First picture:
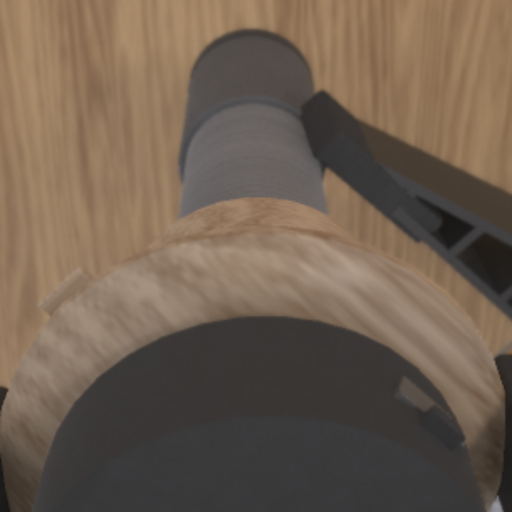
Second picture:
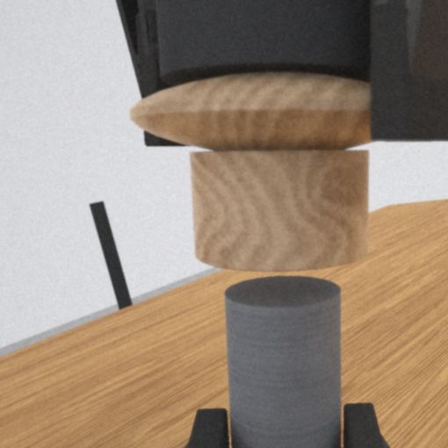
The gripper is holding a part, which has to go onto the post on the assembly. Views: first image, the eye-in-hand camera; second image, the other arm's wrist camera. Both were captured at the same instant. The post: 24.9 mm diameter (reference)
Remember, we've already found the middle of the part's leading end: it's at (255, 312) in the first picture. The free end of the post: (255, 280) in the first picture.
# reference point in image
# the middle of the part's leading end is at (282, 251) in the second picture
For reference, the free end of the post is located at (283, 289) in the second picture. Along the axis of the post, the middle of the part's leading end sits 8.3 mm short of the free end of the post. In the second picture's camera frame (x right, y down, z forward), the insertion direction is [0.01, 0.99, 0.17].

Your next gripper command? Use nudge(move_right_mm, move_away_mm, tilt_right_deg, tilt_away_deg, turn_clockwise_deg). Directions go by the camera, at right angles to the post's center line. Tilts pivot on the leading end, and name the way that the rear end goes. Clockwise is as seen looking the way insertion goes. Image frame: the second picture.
nudge(-0.1, -0.1, 0, 0, 0)
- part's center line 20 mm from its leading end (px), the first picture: (257, 405)
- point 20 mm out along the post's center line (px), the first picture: (256, 364)
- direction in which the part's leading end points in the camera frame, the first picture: [-0.08, -0.33, 0.94]
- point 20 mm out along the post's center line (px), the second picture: (280, 197)
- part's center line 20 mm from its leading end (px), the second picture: (280, 156)
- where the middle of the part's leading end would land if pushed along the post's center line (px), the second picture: (283, 289)
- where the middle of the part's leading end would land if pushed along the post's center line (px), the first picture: (255, 280)
